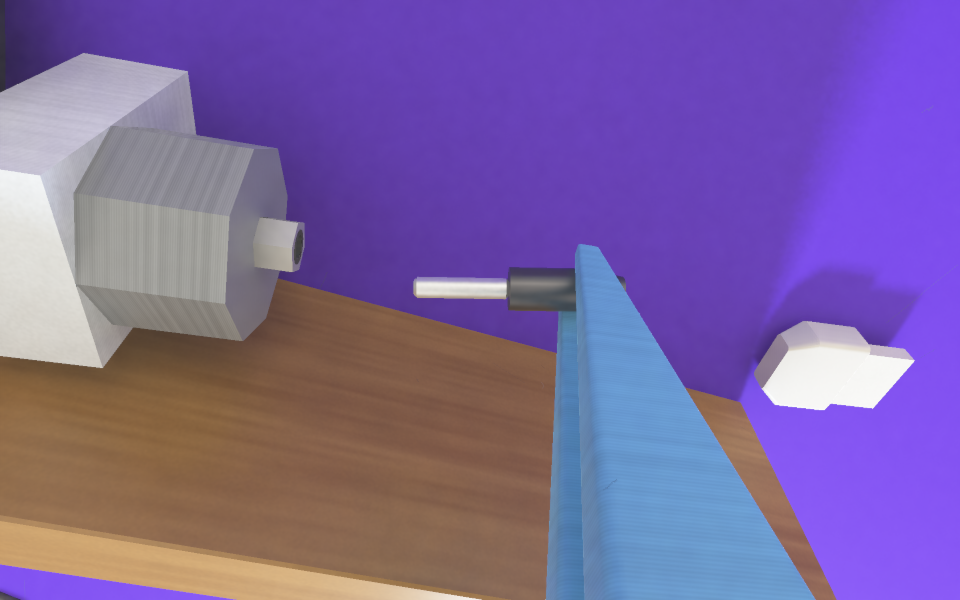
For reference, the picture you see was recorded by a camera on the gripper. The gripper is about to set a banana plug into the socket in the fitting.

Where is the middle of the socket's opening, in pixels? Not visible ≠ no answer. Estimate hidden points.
(298, 247)

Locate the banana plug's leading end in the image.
(414, 287)

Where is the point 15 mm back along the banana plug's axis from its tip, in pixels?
(493, 288)

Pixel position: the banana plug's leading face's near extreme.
(413, 287)

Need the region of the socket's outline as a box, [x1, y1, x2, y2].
[295, 235, 301, 258]

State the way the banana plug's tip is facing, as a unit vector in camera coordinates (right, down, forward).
[-1.00, -0.02, -0.02]

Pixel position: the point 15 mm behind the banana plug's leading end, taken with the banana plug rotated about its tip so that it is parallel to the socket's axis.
(491, 298)

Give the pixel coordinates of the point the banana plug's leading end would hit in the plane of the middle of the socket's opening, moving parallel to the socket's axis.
(288, 269)

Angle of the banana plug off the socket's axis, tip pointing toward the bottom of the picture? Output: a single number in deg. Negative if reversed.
7

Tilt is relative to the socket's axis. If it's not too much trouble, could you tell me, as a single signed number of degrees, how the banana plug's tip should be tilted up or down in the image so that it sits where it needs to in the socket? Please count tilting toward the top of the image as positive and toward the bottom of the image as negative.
+7°

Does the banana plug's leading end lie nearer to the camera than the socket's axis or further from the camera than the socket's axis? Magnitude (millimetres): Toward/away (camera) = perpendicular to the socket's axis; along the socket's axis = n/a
6 mm nearer

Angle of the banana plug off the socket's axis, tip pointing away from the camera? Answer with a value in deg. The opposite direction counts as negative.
5

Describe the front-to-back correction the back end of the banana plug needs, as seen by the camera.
Leaning away from the camera
